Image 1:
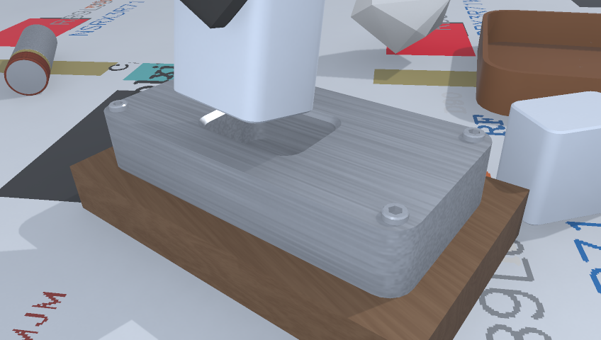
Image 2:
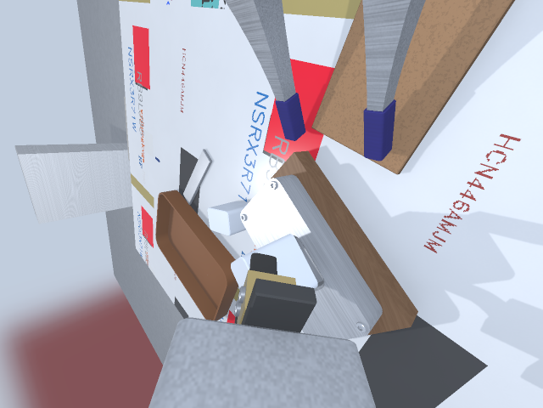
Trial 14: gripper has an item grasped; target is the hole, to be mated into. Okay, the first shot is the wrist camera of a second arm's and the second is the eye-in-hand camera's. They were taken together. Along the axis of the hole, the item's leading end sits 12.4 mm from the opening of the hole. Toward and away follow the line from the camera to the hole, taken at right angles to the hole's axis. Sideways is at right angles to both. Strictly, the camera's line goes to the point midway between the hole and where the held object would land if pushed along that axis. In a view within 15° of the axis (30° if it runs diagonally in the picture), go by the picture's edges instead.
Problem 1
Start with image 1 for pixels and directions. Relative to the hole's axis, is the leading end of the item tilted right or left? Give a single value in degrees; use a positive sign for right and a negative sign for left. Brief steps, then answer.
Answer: Leading end at (242,100)
20 mm back along its center line: (246,24)
If it were straight, that would be at (234,26)
The difference has a component of 11.8 px right
At about 4.02 px/mm, that's 11.8 / 4.02 = 2.9 mm
Its tail end leans asin(2.9 / 20) = 8° that way, so its leading end points left
Answer: -8
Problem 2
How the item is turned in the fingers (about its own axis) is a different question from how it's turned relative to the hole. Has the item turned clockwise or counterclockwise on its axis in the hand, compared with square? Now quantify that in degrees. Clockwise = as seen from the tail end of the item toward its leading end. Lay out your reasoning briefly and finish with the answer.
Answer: Across its leading end, its midline runs from (208,106) to (272,95)
Square in the fingers, that would run from (229,111) to (253,90)
So it's rolled about 32° clockwise
Answer: clockwise, 32°
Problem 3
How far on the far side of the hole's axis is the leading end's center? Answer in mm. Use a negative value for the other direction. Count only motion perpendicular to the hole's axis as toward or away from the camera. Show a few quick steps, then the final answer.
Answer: Image 1: leading end at (242,100), hole at (269,121)
Image 2: leading end at (295,262), hole at (297,266)
Let g be the gap along the axis, d the offset away from image 1's camera, and s the offset to the right in image 1
s ≈ -7.0 mm
In image 1 it looks 6.1 mm out along the axis: 0.9 g + 0.44 d + 0.01 s = 6.1
In image 2 it looks -2.4 mm across the axis (down is positive): 0.68 d - 0.74 s = -2.4
Solving: g = 12.3 mm, d = -11.1 mm
Answer: -11.1
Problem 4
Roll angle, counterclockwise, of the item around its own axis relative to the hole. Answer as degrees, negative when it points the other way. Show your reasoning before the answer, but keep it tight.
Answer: Across its leading end, its midline runs from (208,106) to (272,95)
Matched to the hole, that would run from (211,107) to (269,94)
So it's rolled about 5° clockwise
Answer: -5
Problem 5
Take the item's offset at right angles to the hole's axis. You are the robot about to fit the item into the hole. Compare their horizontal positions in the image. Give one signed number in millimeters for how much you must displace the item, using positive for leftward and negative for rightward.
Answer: -7.0 mm
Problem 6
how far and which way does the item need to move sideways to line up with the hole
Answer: 7.0 mm right
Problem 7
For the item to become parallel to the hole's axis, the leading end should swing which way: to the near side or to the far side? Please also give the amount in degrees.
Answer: far side, 7°
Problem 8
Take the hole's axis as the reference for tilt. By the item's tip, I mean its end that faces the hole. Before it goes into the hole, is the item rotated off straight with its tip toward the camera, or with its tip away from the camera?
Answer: It's rotated with its tip toward the camera.
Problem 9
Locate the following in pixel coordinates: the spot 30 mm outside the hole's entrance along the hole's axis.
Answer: (261,21)
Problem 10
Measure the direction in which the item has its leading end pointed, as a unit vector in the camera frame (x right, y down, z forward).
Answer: [-0.10, 0.91, 0.40]
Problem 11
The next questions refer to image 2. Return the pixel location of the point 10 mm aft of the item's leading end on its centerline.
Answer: (283,269)
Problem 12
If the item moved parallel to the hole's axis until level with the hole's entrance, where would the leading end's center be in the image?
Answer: (307,255)
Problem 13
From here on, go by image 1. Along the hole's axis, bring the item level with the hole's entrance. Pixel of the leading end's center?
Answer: (246,141)
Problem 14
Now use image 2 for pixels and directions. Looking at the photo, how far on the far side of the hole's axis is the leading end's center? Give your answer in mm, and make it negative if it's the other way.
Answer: -12.9
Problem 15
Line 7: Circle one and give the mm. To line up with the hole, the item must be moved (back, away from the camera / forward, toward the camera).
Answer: Back, away from the camera, 12.9 mm
